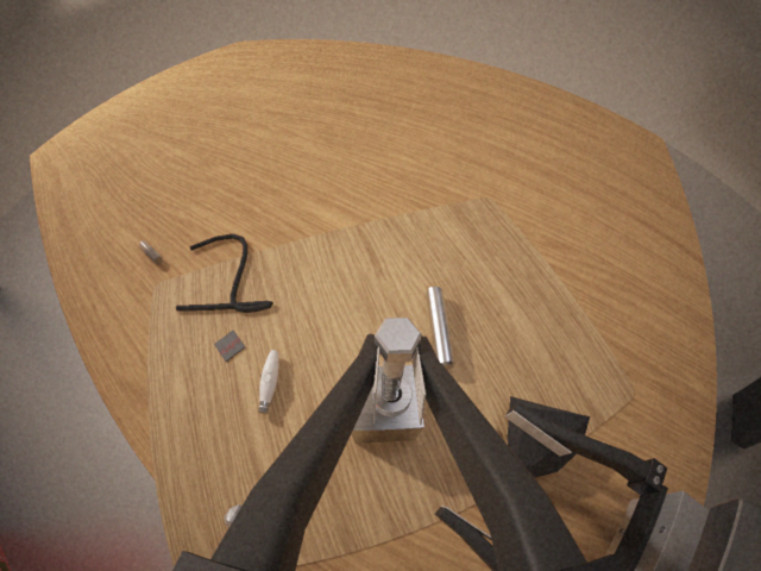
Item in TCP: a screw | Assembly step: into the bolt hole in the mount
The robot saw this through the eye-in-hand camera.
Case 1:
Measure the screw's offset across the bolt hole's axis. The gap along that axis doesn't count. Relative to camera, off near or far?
Near
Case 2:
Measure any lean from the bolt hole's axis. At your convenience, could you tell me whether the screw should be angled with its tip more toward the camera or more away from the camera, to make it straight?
Away
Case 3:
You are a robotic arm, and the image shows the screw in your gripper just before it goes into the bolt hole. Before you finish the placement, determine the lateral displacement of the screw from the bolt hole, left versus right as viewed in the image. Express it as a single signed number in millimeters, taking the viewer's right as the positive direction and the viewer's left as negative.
-1.6 mm
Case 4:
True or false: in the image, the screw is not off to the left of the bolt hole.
False
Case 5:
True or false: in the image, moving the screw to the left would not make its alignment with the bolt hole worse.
False
